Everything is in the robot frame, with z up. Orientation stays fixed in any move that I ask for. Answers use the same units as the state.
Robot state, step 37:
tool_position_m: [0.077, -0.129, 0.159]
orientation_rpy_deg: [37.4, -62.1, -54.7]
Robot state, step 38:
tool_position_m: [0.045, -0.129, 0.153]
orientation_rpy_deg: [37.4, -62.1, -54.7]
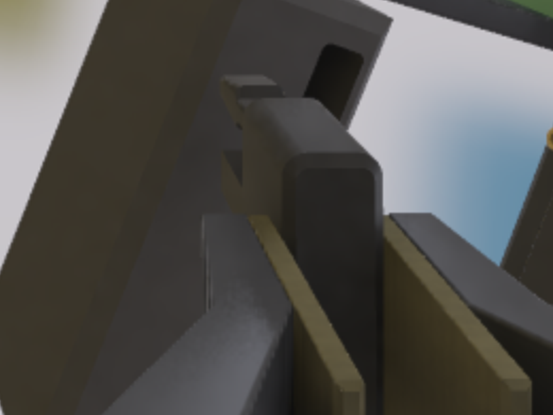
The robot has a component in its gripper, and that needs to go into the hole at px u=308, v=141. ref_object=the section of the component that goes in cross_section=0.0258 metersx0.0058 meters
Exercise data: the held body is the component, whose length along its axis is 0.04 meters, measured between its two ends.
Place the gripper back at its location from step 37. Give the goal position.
[0.077, -0.129, 0.159]
